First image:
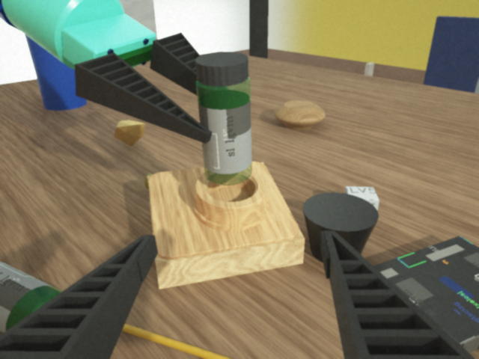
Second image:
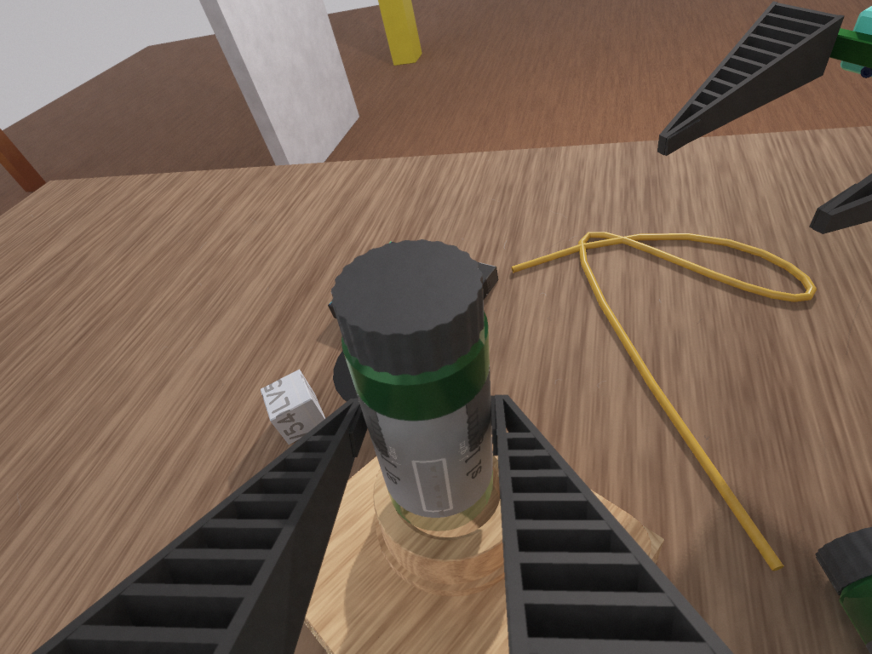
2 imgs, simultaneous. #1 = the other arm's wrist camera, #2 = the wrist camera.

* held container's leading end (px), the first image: (228, 173)
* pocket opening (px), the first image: (231, 185)
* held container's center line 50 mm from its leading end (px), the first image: (224, 111)
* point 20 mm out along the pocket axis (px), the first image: (231, 162)
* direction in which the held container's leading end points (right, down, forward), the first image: [0.03, 0.83, 0.55]
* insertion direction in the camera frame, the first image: [-0.02, 0.81, 0.58]
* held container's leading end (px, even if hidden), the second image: (440, 482)
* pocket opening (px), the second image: (448, 484)
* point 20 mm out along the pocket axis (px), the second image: (444, 449)
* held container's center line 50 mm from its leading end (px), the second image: (424, 386)
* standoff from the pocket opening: 7 mm
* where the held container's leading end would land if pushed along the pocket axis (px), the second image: (442, 495)
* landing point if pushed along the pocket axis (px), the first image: (228, 181)
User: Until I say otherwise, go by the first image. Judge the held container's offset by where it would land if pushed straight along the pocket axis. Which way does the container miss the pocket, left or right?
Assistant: left
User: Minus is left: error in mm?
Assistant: -2 mm
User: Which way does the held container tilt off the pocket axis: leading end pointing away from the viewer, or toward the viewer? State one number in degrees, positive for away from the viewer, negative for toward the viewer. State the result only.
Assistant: -2.2
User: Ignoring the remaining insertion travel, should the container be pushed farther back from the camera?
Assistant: No.
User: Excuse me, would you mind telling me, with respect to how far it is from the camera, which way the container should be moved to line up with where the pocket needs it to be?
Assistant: Nearer the camera
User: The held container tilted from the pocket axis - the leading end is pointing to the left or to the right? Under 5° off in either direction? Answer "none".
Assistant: none
